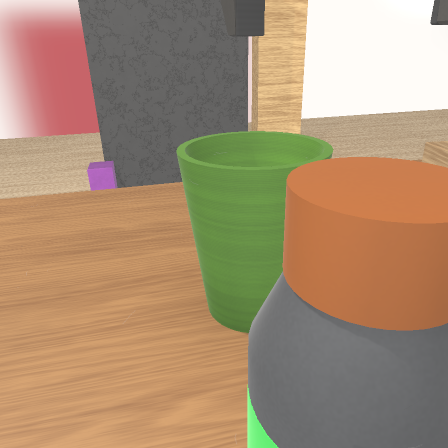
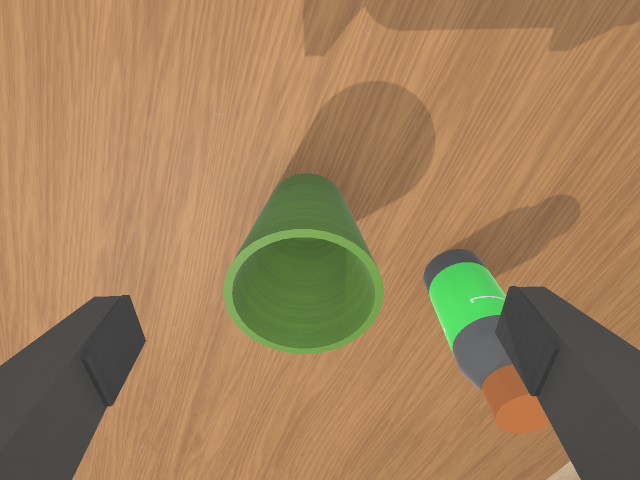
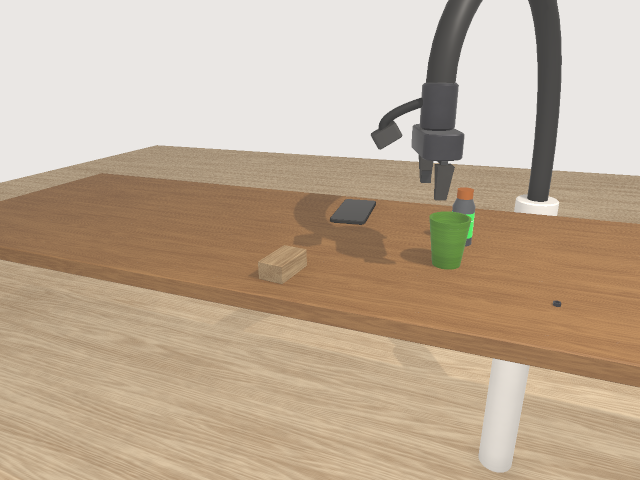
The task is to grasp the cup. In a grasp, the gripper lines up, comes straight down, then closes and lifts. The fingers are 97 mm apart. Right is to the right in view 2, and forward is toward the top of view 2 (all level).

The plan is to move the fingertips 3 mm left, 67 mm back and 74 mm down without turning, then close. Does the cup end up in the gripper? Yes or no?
No

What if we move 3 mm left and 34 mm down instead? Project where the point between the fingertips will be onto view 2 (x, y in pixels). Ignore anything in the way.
[309, 246]

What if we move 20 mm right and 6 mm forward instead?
[395, 294]
